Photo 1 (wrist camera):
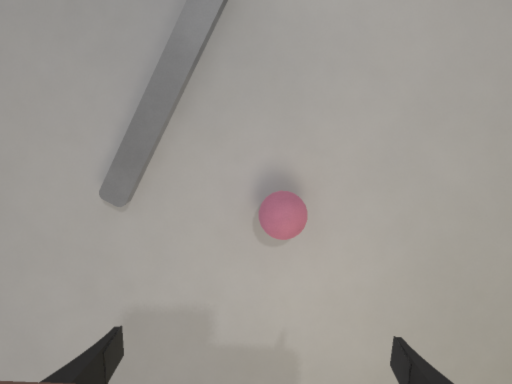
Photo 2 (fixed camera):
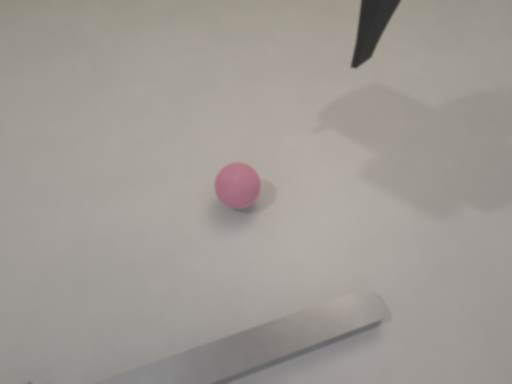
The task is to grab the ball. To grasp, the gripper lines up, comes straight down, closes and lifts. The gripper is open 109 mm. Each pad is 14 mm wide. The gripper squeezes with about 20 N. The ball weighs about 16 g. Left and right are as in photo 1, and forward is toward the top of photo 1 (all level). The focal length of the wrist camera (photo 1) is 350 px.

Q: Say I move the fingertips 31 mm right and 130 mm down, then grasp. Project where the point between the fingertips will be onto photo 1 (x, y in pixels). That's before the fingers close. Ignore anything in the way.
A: (300, 234)

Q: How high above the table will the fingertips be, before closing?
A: 20 mm

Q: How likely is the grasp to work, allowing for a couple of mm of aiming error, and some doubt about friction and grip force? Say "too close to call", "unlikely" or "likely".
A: too close to call
